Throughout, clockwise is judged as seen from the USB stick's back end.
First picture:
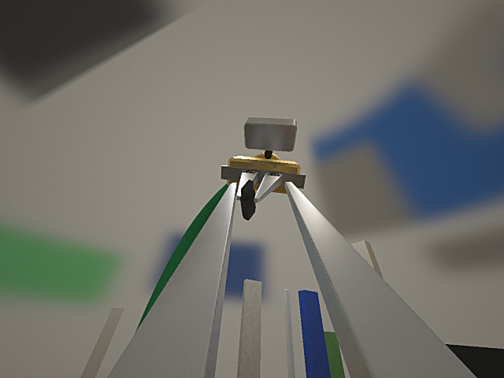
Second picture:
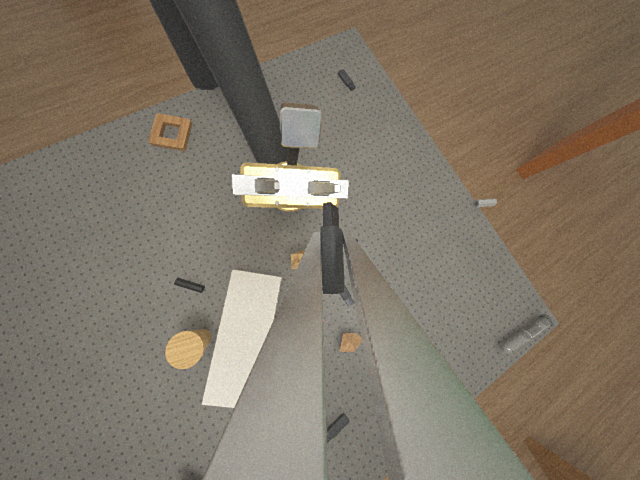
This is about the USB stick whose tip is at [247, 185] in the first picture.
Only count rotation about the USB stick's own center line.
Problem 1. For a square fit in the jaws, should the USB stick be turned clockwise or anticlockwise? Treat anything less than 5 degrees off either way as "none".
clockwise
